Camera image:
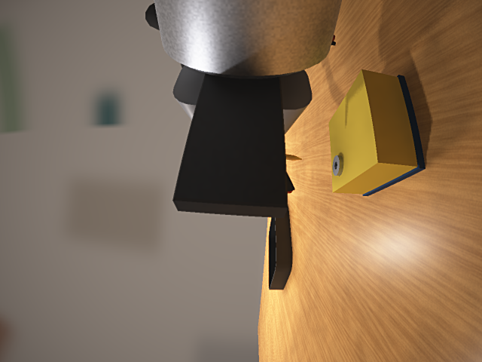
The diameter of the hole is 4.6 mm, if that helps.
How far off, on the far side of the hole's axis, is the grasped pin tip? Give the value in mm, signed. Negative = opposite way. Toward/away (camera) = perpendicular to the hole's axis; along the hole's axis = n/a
-3
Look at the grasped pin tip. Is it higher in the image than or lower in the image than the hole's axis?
higher
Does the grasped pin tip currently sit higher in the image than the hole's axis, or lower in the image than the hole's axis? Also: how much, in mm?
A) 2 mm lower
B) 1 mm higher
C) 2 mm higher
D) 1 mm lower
C
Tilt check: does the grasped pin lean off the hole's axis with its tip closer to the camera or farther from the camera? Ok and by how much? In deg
Unclear from this view: somewhere between 46° closer and 2° farther. I'd look again from closer, or from another side.
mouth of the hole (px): (335, 165)
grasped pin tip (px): (302, 159)
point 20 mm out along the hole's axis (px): (302, 163)
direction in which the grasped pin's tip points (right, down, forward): [0.99, 0.15, -0.08]
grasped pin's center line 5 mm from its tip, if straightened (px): (293, 158)
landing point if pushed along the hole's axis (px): (337, 161)
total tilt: 6°
